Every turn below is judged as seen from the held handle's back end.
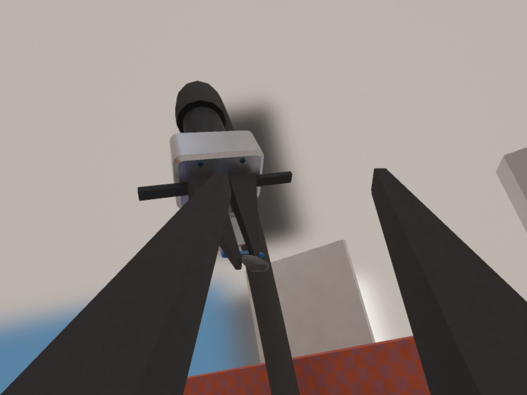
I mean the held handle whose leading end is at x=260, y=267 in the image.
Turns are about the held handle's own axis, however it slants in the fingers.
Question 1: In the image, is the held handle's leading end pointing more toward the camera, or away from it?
toward
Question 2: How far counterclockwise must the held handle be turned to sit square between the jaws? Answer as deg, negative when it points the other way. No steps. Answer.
-11
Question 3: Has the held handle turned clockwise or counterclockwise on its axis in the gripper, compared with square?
counterclockwise
